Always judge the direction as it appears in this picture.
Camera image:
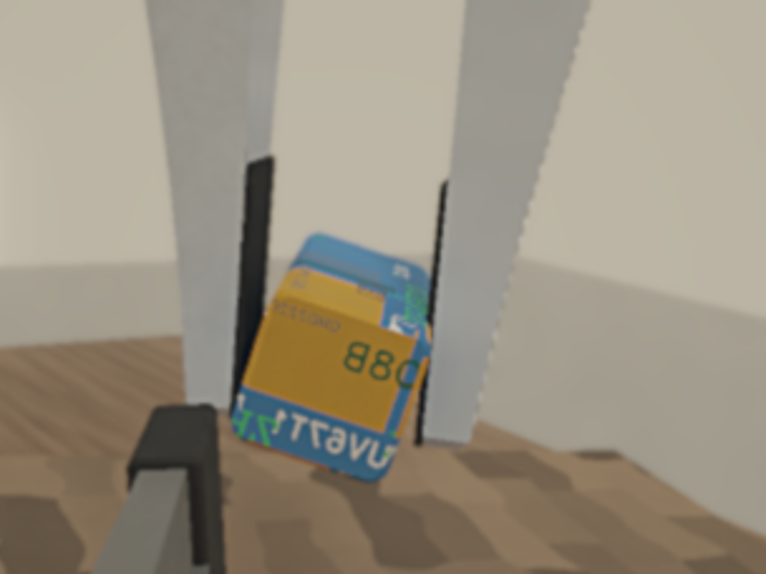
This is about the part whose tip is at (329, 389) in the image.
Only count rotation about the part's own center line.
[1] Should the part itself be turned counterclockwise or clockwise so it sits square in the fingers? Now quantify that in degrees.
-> counterclockwise, 14°
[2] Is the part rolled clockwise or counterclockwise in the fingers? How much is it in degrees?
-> clockwise, 14°
